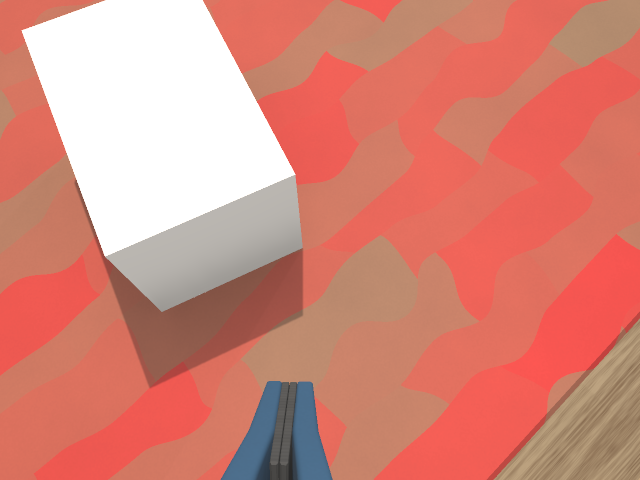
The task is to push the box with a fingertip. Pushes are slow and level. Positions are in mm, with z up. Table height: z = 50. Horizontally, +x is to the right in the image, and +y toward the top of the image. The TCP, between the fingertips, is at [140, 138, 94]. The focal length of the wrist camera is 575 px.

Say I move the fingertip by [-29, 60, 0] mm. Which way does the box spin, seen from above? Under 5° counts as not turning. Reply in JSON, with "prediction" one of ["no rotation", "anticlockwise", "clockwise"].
{"prediction": "no rotation"}

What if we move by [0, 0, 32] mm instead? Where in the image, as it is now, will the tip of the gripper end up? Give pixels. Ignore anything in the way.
[281, 396]

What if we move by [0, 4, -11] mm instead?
[292, 401]

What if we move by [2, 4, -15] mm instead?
[298, 400]

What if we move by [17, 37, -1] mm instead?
[347, 284]

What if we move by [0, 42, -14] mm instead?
[294, 281]

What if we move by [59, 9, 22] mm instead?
[525, 361]

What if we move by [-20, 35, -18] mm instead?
[235, 305]
